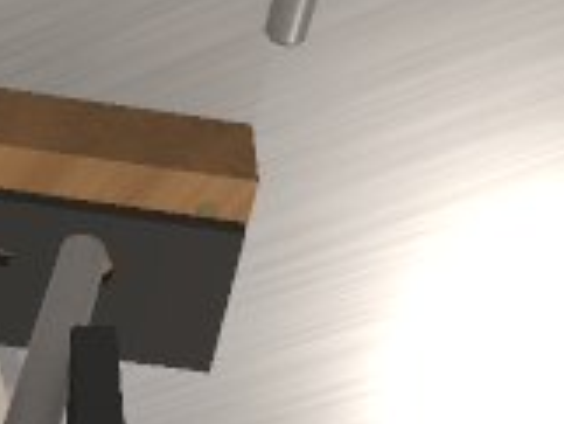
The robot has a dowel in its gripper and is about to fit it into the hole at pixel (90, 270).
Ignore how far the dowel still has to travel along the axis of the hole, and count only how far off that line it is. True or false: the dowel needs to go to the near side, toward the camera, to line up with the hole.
False
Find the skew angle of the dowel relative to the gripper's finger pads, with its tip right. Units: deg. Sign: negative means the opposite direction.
11
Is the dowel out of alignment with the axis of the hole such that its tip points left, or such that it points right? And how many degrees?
Right, 7°
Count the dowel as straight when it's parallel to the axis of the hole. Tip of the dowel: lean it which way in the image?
Left
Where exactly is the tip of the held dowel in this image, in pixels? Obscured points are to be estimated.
(84, 250)
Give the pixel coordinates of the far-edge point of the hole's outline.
(89, 288)
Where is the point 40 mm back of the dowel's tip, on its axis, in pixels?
(38, 403)
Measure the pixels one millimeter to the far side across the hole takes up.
4.5
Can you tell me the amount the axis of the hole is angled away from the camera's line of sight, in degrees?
35°
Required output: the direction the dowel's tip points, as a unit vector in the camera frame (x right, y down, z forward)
[0.15, -0.64, 0.76]
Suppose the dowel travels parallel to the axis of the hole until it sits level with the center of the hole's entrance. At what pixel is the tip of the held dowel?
(87, 211)
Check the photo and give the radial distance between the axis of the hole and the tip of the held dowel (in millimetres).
12.8 mm
